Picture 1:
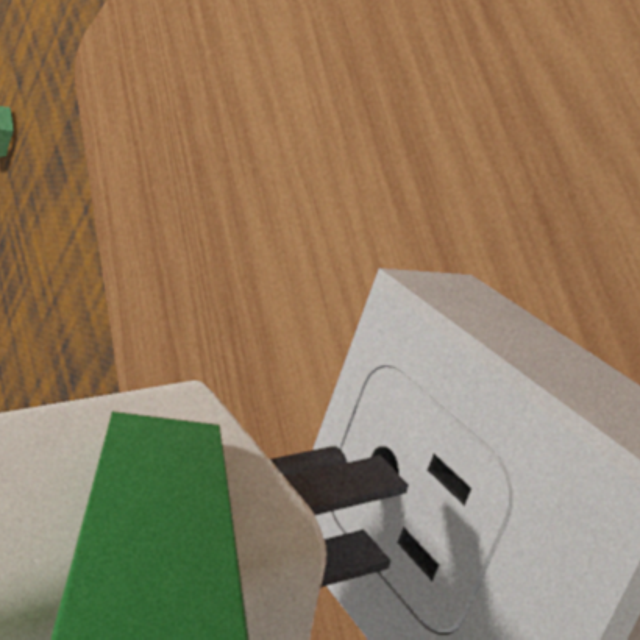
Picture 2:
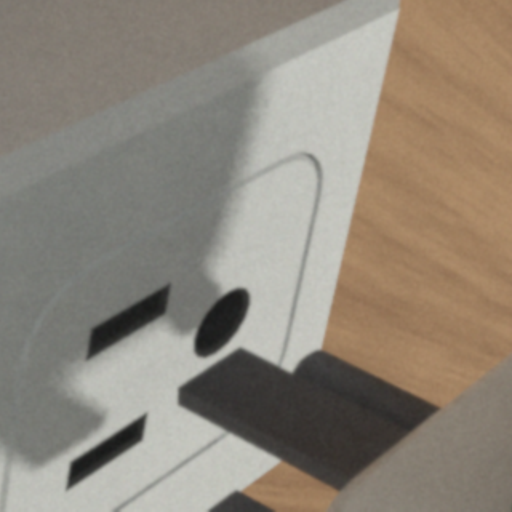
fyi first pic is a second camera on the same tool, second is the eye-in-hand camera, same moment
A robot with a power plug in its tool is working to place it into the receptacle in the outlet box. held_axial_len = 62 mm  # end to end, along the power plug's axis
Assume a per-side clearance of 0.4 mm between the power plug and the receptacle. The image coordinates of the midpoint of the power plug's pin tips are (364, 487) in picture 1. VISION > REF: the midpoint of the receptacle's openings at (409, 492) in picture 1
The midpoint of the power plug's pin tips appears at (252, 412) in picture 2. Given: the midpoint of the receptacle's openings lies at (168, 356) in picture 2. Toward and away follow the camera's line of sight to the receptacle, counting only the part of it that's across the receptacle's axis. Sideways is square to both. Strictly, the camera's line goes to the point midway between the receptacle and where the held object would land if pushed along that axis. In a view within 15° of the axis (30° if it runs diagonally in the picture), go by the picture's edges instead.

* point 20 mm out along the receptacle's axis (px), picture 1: (298, 500)
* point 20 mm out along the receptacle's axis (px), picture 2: (367, 503)
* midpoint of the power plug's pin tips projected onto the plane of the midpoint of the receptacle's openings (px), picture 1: (406, 484)
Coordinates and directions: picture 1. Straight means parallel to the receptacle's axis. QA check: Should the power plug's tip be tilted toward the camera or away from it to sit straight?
The tip should be tilted 7° away from the camera.
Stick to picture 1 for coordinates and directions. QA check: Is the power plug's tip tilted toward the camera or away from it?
The tip is tilted 7° toward the camera.
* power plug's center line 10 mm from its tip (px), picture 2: (356, 467)
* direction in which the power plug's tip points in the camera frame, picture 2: [-0.84, -0.26, 0.48]
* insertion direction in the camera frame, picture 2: [-0.81, -0.42, 0.41]
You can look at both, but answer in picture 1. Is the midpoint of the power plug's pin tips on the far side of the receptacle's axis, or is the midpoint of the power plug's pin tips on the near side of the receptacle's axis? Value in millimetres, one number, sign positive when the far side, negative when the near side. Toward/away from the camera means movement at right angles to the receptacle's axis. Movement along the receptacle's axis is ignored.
0.4
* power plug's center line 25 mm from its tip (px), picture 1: (207, 523)
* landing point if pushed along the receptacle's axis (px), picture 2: (176, 356)
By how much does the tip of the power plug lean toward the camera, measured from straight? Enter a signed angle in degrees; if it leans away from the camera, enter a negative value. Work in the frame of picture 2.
-8°
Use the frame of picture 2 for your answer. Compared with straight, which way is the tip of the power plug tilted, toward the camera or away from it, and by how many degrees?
Away from the camera, 8°
